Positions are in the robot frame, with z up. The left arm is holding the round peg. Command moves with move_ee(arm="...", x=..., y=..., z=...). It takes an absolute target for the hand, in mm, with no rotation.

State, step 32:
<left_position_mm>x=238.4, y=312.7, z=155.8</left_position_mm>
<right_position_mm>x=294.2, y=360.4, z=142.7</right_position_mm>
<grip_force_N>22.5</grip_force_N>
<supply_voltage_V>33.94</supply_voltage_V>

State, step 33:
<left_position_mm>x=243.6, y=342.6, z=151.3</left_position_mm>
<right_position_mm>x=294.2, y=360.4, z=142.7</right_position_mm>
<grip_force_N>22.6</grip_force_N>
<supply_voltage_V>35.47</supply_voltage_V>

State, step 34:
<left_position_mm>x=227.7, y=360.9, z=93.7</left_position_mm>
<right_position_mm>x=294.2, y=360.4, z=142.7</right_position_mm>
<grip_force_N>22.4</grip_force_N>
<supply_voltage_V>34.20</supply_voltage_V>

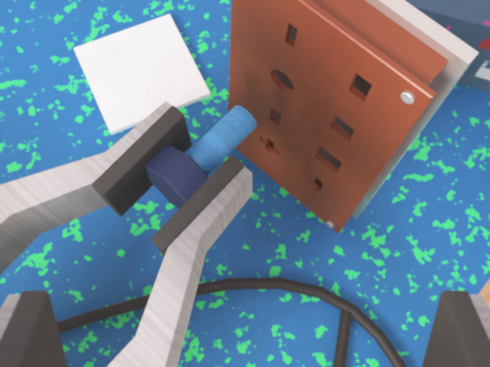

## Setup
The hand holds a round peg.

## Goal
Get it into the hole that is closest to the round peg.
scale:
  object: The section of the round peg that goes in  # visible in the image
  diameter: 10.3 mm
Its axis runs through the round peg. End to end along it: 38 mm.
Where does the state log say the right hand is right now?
x=294.2, y=360.4, z=142.7
